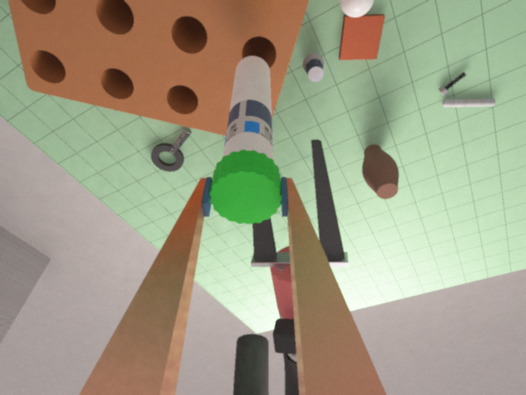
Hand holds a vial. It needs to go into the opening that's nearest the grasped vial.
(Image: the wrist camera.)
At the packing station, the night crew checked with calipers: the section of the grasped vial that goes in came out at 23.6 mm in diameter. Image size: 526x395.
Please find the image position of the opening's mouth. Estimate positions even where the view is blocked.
(259, 54)
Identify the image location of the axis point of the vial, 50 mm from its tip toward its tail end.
(250, 108)
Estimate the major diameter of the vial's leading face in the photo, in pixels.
31 px
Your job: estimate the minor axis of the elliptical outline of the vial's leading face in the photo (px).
30 px
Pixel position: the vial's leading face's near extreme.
(254, 57)
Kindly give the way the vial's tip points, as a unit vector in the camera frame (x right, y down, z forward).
[0.00, -0.67, 0.74]
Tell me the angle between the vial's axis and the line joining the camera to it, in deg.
22°
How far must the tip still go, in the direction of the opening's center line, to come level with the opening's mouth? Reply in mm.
16.6 mm
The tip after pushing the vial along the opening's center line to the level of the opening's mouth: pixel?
(253, 63)
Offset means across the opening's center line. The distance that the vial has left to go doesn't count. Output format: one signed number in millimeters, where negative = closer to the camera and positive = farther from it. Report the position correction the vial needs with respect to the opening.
-6.8
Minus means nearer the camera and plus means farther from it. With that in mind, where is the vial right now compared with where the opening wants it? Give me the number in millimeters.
+6.8 mm
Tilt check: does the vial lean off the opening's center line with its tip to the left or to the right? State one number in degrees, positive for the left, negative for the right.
+1
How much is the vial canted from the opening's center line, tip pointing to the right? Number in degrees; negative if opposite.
-1
